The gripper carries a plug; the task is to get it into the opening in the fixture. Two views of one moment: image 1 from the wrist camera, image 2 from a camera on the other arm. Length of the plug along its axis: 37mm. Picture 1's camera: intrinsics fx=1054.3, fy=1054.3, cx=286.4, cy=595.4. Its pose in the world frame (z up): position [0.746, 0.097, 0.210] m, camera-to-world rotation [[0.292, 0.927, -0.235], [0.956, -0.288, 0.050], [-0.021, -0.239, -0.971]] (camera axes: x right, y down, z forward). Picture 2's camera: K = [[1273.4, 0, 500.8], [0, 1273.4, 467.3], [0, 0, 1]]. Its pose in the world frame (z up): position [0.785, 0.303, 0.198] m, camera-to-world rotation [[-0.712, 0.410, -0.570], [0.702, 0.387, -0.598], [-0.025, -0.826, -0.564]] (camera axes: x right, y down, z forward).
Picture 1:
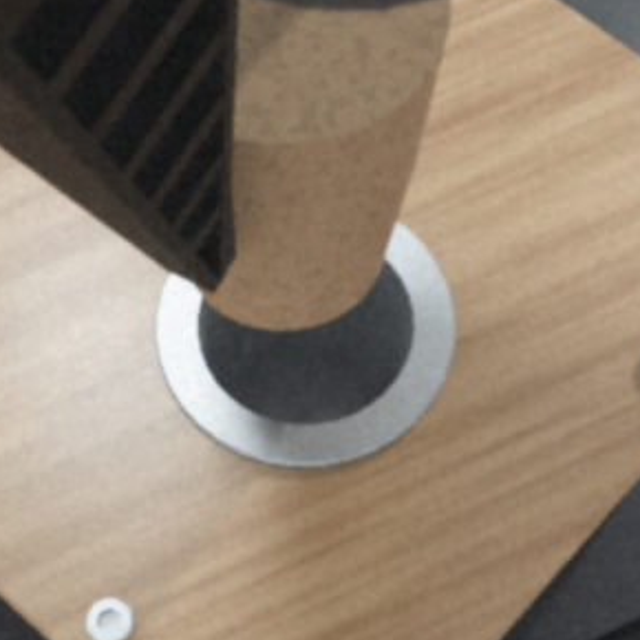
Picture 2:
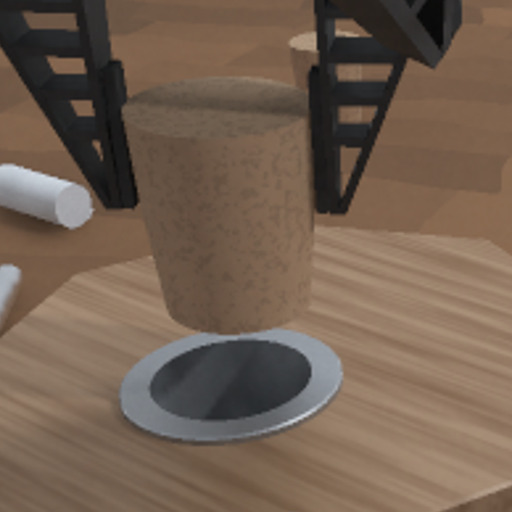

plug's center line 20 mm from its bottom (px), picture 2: (228, 198)
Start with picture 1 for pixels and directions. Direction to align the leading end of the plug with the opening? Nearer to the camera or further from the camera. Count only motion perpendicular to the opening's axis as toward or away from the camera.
nearer
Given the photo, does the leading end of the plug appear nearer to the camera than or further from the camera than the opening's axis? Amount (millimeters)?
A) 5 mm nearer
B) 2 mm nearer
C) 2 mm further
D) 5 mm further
D
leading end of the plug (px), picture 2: (239, 300)
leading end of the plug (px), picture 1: (282, 237)
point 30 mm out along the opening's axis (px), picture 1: (303, 190)
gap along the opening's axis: 14 mm
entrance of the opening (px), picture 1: (305, 323)
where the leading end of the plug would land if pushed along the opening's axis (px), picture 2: (249, 365)
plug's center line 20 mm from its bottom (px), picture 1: (282, 126)
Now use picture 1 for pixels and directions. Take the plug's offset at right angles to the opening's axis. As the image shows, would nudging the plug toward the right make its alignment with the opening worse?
No
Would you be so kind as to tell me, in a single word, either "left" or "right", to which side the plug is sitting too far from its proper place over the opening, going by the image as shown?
left
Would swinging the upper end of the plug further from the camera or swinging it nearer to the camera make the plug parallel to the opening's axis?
nearer
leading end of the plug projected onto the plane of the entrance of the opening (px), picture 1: (285, 294)
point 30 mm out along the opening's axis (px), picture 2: (206, 229)
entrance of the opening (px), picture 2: (231, 378)
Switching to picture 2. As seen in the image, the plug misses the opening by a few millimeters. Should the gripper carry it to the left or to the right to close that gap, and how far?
To the left, 4 mm
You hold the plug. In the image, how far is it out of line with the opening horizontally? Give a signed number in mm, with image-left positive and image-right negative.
-4 mm
